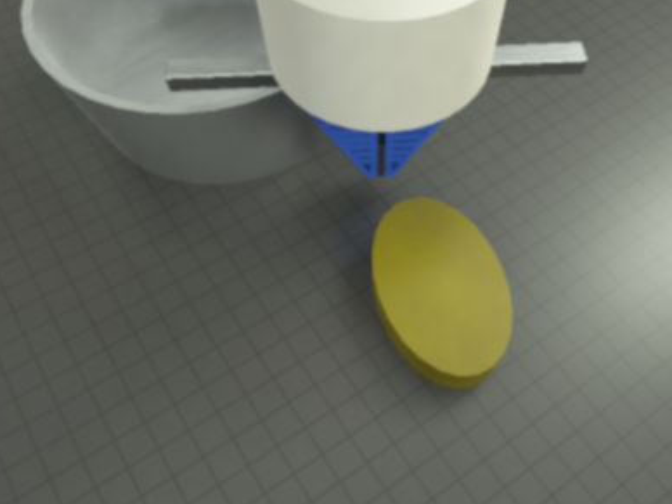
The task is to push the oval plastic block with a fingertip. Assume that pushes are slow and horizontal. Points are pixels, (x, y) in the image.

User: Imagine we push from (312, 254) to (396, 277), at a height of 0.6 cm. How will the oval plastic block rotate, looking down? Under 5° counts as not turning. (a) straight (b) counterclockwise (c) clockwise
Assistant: a
